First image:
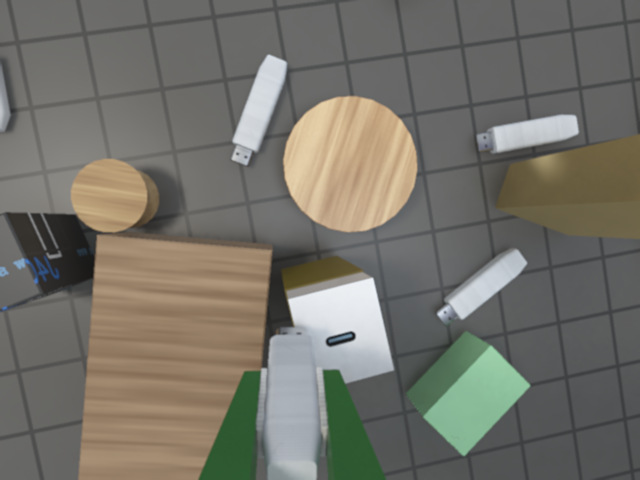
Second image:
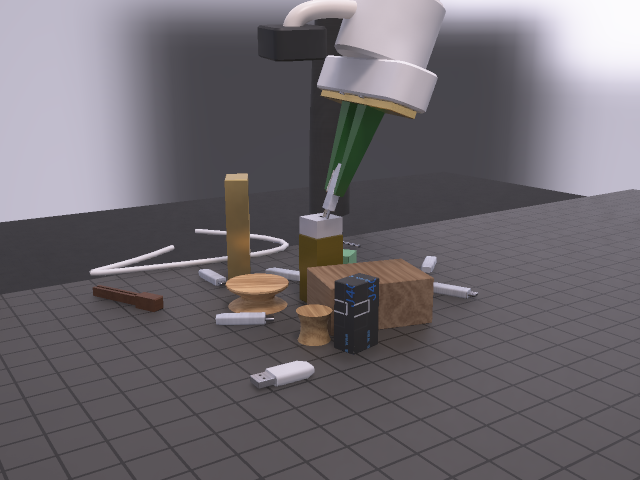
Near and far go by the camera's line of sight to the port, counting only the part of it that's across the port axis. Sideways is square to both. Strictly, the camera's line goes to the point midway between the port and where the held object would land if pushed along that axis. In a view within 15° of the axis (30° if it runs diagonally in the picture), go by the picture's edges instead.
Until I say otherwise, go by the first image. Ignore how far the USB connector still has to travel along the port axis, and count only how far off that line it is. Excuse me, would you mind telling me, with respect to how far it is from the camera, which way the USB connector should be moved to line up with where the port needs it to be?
Farther from the camera
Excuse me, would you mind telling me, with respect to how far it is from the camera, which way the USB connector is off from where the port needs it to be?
Too near the camera
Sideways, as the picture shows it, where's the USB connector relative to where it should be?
Too far left
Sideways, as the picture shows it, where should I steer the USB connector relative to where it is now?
Further right
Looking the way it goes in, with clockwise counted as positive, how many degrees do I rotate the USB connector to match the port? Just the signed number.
-13
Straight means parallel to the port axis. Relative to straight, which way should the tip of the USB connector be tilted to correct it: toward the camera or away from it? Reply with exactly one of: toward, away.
away
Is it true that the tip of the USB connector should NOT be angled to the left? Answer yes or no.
no
